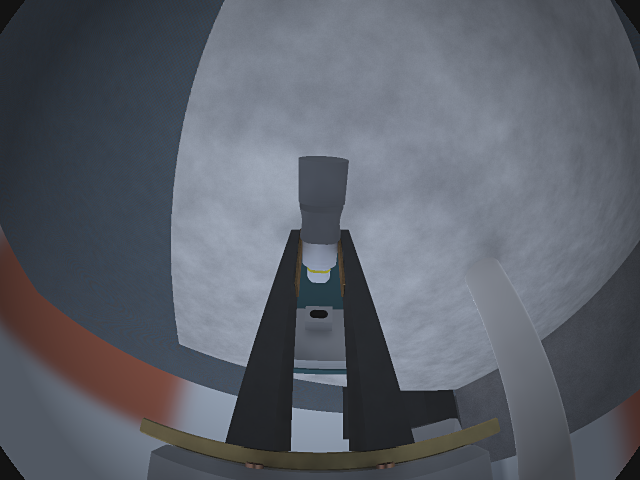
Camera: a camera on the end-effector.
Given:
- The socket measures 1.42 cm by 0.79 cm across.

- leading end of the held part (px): (318, 279)
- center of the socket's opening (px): (318, 314)
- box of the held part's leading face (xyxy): [309, 275, 327, 283]
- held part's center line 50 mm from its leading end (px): (321, 210)
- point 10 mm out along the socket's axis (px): (318, 306)
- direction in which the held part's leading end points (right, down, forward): [-0.03, 0.80, 0.60]
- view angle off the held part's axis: 43.3 deg
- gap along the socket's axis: 43 mm
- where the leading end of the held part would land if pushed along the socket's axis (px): (318, 316)
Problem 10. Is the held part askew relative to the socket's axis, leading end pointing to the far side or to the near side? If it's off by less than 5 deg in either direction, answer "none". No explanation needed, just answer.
none
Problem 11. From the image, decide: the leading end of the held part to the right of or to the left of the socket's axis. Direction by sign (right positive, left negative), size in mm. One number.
0
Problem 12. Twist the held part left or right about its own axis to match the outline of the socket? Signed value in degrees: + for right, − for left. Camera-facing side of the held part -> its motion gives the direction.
+1.2
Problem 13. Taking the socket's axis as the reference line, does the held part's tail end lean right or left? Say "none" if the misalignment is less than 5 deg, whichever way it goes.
none
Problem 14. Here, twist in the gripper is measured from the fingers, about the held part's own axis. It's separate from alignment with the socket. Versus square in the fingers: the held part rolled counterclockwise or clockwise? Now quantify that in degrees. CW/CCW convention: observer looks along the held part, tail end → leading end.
clockwise, 3.1 deg
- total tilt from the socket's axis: 2.6 deg
